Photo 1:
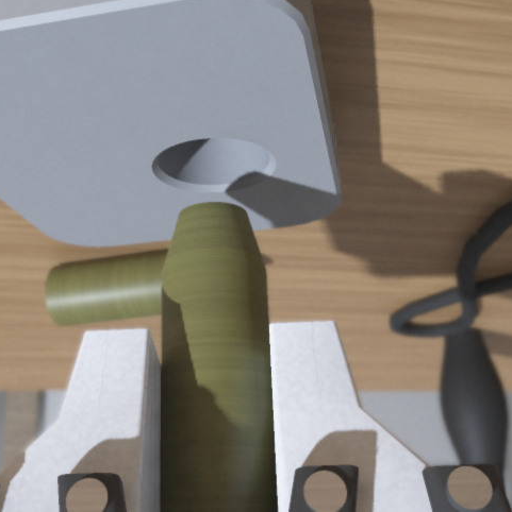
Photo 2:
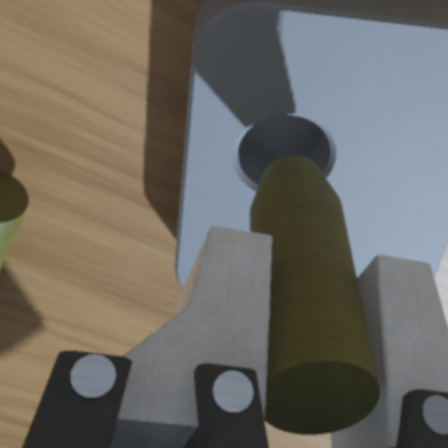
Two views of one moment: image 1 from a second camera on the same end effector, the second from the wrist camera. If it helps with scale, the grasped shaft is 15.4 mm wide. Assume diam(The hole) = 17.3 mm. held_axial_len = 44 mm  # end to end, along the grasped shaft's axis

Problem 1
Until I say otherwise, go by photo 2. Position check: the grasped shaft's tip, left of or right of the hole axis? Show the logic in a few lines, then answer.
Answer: Tip at [291, 178], hole at [284, 157]
Gap along the axis ≈ 7.6 mm
Pushed straight in, it lands at [288, 153]
Its miss has a component of 4.4 px right
Scale that way ≈ 5.44 px/mm
Offset = 4.4 / 5.44 = 0.8 mm
=> right
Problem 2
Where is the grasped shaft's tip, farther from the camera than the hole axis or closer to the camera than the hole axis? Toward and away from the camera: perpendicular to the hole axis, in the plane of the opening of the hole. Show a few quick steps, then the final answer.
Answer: Photo 2: tip at [291, 178], hole at [284, 157]
Photo 1: tip at [213, 215], hole at [214, 167]
Let g be the gap along the axis, d the offset away from photo 2's camera, and s the offset to the right in photo 2
s ≈ 0.8 mm
In photo 2 it looks 3.9 mm out along the axis: 0.59 g + 0.8 d = 3.9
In photo 1 it looks 7.3 mm out along the axis: 0.9 g - 0.39 d + 0.19 s = 7.3
Solving: g = 7.6 mm, d = -0.7 mm
=> closer
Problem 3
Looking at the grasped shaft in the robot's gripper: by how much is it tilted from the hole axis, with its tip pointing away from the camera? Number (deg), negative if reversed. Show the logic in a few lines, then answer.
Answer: Tip at [291, 178]
30 mm back along its center line: [308, 312]
If it were straight, that would be at [307, 310]
The difference has a component of 1.8 px farther from the camera
At about 4.81 px/mm, that's 1.8 / 4.81 = 0.4 mm
Its rear end leans asin(0.4 / 30) = 1° that way, so its tip points closer to the camera
=> -1
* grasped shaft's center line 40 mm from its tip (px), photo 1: [219, 495]
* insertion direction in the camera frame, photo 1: [-0.03, -0.93, 0.38]
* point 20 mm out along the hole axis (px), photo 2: [292, 230]
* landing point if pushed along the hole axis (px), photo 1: [211, 170]
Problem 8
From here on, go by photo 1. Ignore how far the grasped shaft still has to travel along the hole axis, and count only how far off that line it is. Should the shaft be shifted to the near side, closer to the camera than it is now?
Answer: Yes
